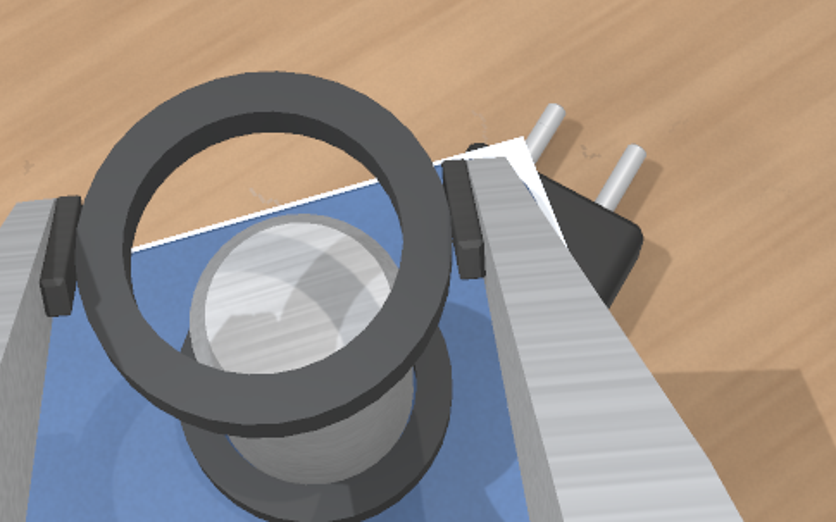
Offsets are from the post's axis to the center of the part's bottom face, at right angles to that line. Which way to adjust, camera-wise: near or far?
Far.
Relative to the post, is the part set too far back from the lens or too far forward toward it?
Too far forward toward the lens, 4.8 mm.
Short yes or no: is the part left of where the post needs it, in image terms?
Yes
